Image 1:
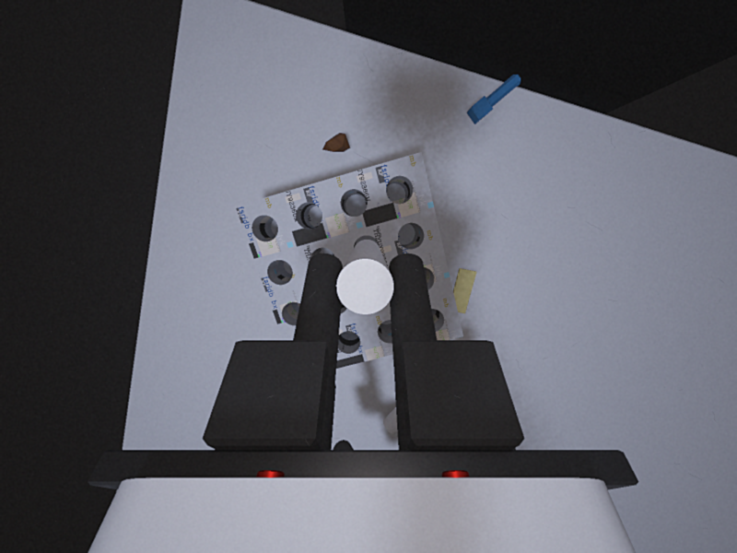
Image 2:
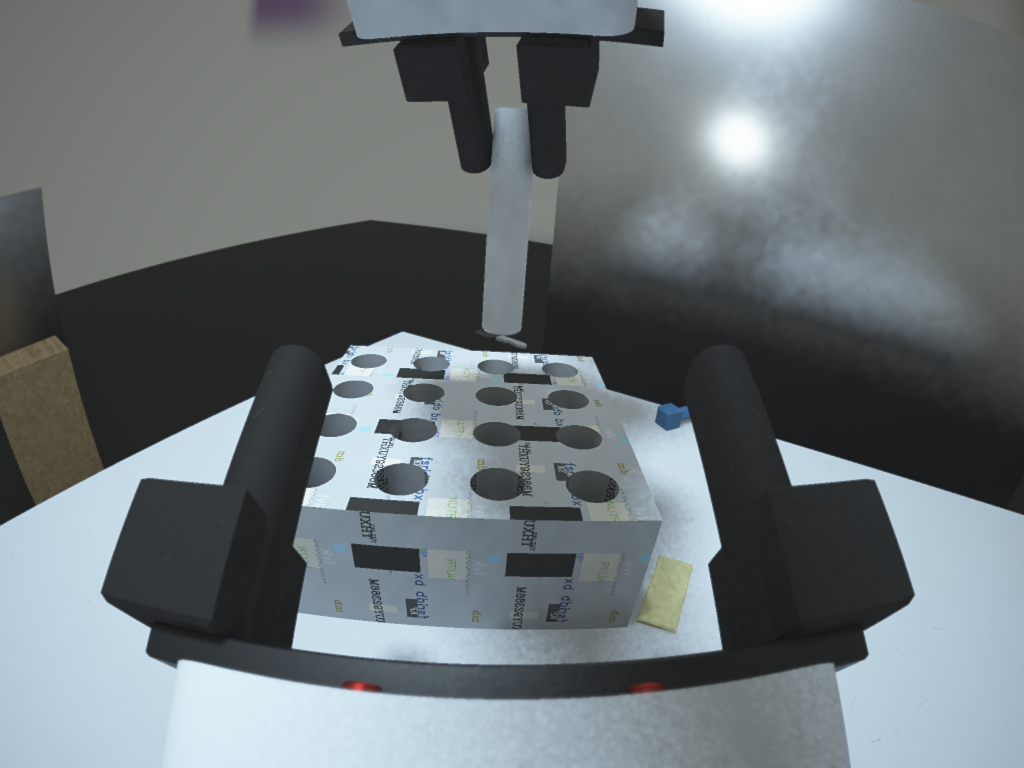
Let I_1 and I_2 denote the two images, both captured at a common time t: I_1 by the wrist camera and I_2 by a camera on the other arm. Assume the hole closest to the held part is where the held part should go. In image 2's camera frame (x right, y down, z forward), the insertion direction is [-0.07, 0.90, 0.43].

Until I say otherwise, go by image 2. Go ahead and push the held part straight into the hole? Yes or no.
Yes. It's lined up and straight, so guide it straight in.
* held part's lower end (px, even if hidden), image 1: (366, 253)
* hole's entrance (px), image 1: (366, 248)
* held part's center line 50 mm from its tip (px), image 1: (366, 265)
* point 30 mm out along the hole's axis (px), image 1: (366, 252)
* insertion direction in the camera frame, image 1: [0.00, -0.19, 0.98]
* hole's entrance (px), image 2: (496, 396)
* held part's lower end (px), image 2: (501, 329)
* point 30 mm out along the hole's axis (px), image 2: (500, 334)
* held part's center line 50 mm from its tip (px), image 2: (509, 214)
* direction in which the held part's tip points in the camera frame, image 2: [-0.07, 0.90, 0.43]
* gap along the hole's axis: 32.7 mm
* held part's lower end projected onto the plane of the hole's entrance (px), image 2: (497, 396)
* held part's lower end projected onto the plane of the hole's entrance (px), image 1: (367, 248)
